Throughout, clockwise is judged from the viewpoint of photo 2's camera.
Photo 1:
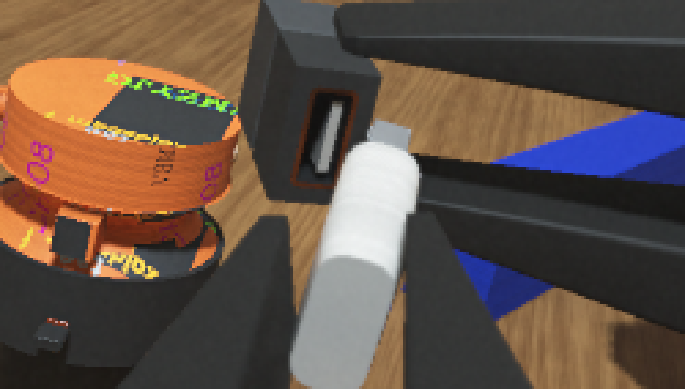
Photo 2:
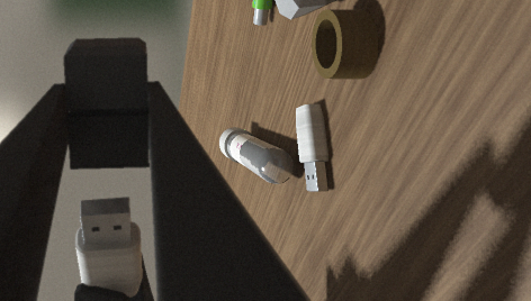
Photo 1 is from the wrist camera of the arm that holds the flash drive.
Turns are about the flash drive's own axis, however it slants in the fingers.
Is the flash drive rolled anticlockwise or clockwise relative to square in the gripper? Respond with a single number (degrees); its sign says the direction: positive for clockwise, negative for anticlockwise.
-18

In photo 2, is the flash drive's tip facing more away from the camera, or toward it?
toward

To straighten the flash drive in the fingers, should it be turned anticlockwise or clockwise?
clockwise
